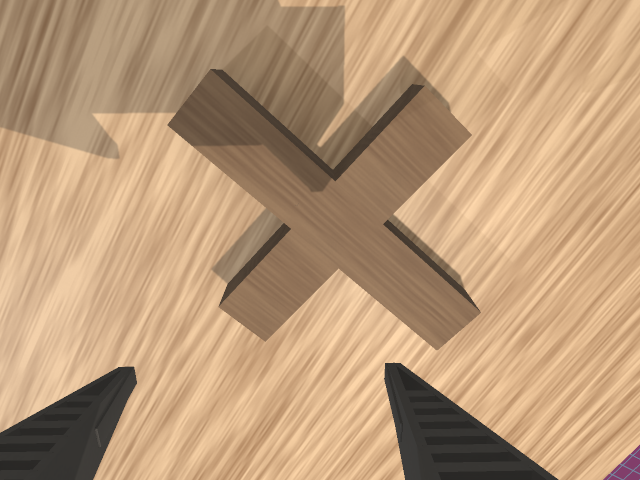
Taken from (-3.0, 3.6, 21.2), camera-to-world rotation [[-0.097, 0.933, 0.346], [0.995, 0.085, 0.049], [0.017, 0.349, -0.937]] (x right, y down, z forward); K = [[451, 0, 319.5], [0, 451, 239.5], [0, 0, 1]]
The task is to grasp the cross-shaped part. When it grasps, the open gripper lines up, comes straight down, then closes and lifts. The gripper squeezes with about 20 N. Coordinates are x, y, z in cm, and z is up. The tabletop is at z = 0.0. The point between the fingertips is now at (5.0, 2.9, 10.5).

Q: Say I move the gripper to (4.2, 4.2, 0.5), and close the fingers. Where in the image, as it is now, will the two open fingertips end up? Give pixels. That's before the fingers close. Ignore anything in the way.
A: (237, 231) and (381, 230)

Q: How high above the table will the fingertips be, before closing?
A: 0.5 cm

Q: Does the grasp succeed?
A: No.

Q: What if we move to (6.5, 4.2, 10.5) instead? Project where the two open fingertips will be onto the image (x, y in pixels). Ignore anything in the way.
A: (184, 418) and (422, 414)

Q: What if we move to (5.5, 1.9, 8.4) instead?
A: (129, 341) and (342, 338)

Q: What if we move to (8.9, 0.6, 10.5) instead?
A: (65, 472) and (292, 468)

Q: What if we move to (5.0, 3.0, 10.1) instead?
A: (144, 366) and (386, 363)

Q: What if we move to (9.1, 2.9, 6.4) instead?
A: (178, 393) and (354, 390)

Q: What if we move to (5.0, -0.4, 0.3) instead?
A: (144, 238) and (287, 237)

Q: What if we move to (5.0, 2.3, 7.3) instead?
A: (151, 315) and (353, 313)
